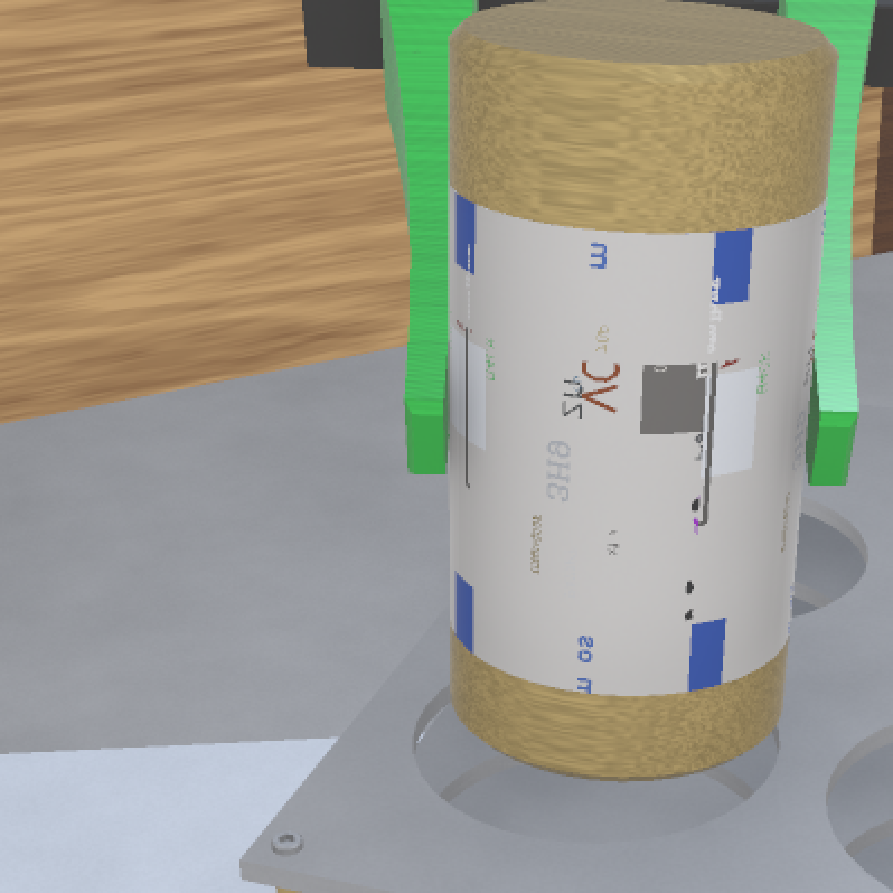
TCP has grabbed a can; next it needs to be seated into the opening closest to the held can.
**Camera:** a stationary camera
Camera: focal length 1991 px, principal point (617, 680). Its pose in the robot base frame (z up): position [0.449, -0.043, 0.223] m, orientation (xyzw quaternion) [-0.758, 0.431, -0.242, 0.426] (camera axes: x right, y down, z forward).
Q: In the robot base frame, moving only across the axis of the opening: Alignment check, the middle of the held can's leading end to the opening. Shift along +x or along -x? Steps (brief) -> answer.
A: Move right ≈ -3.4 mm, along [0.52, -0.85, 0.00]
Move farther from the camera ≈ 0.1 mm, along [0.85, 0.52, 0.00]
x: -3.4 × 0.52 + 0.1 × 0.85 = -1.7 mm
Answer: -x
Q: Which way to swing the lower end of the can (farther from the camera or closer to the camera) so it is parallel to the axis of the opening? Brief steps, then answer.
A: Lower end at (616, 703)
50 mm back along its center line: (628, 419)
If it were straight, that would be at (616, 426)
The difference has a component of 8.2 px farther from the camera
At about 2.66 px/mm, that's 8.2 / 2.66 = 3.1 mm
Its top leans asin(3.1 / 50) = 4° that way, so its lower end points closer to the camera
Answer: Farther
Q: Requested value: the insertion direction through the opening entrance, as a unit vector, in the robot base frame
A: [0.00, 0.00, -1.00]
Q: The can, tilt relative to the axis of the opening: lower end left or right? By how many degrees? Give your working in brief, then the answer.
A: Lower end at (616, 703)
50 mm back along its center line: (628, 419)
If it were straight, that would be at (616, 426)
The difference has a component of 12.3 px right
At about 6.49 px/mm, that's 12.3 / 6.49 = 1.9 mm
Its top leans asin(1.9 / 50) = 2° that way, so its lower end points left
Answer: 2° left
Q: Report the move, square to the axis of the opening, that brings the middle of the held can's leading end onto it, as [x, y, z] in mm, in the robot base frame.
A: [-1.7, 2.9, 0.0]
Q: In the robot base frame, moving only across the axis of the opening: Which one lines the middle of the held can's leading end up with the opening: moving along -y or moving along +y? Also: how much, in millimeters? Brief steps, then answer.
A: Move right ≈ -3.4 mm, along [0.52, -0.85, 0.00]
Move farther from the camera ≈ 0.1 mm, along [0.85, 0.52, 0.00]
y: -3.4 × -0.85 + 0.1 × 0.52 = 2.9 mm
Answer: 2.9 mm +y
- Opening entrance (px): (596, 735)
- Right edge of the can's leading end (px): (769, 707)
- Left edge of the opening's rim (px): (413, 736)
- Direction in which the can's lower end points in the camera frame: [-0.04, 0.88, 0.47]
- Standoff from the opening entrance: 6.4 mm
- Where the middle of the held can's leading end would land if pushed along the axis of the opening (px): (616, 735)
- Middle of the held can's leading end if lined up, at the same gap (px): (596, 702)
